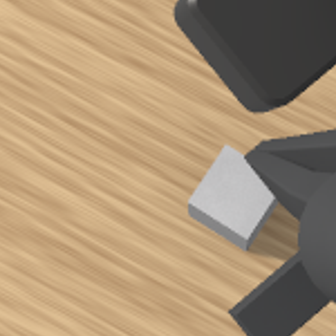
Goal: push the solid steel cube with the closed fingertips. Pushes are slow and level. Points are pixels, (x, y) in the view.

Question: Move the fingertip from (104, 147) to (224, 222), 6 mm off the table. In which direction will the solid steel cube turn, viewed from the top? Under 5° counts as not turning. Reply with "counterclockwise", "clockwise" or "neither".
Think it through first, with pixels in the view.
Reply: In the view, it goes mostly right.
The center of mass is at (236, 198).
The push's line passes below the center of mass.
Pushing right, below the center of mass, turns it counterclockwise.
Answer: counterclockwise
